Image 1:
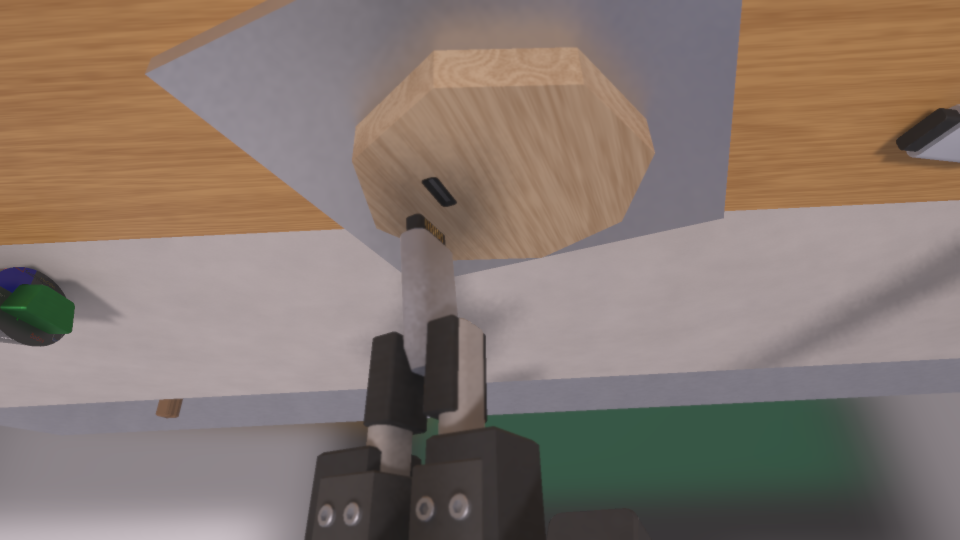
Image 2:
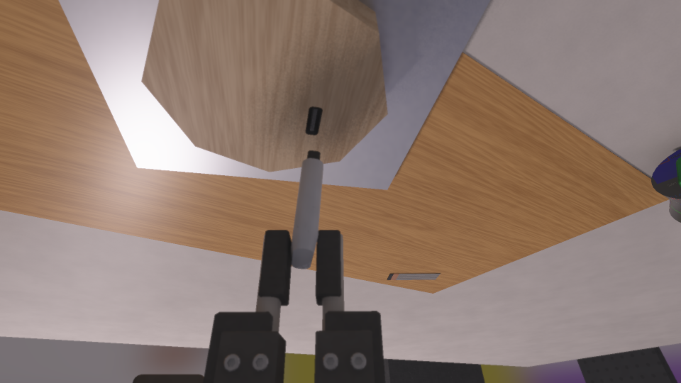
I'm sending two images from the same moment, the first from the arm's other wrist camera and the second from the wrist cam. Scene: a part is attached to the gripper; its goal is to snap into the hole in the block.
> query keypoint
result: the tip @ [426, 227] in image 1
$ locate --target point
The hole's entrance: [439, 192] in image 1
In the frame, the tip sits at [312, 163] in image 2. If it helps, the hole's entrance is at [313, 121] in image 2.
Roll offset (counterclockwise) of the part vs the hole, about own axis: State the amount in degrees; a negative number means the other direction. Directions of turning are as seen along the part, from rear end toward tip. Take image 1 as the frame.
1.9
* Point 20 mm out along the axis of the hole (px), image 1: [439, 244]
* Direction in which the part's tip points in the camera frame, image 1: [-0.11, -0.88, 0.45]
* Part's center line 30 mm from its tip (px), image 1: [432, 318]
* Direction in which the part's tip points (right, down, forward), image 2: [0.03, -0.80, 0.60]
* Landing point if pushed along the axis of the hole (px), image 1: [427, 180]
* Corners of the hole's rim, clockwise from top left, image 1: [419, 180], [436, 175], [458, 203], [443, 208]
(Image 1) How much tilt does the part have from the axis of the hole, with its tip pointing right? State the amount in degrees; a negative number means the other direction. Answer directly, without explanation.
-4.2
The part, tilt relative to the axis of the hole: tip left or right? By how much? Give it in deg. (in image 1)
Left, 4.2 degrees
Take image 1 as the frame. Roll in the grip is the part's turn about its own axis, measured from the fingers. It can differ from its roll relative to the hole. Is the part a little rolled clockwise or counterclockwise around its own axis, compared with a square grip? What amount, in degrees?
Clockwise, 7.8 degrees
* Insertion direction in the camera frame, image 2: [-0.03, -0.82, 0.57]
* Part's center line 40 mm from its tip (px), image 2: [303, 245]
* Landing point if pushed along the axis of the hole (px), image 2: [313, 133]
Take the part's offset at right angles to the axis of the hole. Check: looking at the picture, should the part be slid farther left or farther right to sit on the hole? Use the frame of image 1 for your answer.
Farther right
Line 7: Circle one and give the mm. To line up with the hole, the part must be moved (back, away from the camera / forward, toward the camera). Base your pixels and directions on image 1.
Back, away from the camera, 6.3 mm
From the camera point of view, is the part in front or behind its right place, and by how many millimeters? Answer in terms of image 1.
In front, 6.3 mm
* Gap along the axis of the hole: 17.8 mm
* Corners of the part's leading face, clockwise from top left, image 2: [308, 149], [320, 151], [316, 175], [304, 174]
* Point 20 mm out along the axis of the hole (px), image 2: [313, 155]
